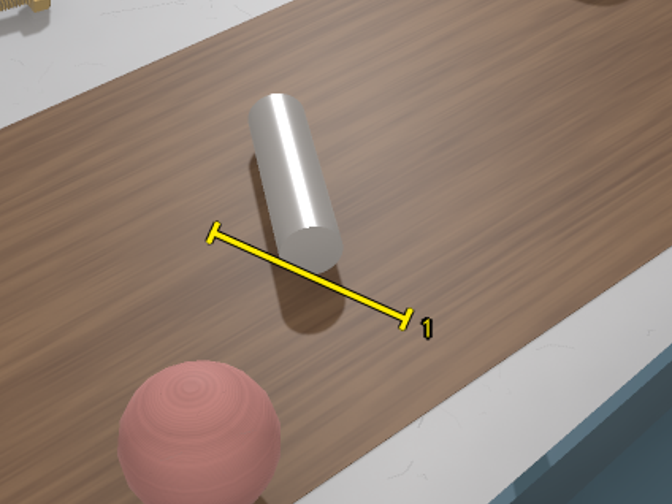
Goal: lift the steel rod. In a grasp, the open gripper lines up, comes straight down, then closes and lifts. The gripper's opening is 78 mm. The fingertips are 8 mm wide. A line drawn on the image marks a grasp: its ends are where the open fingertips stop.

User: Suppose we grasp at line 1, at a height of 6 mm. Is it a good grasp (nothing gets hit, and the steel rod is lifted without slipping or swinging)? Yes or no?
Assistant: No
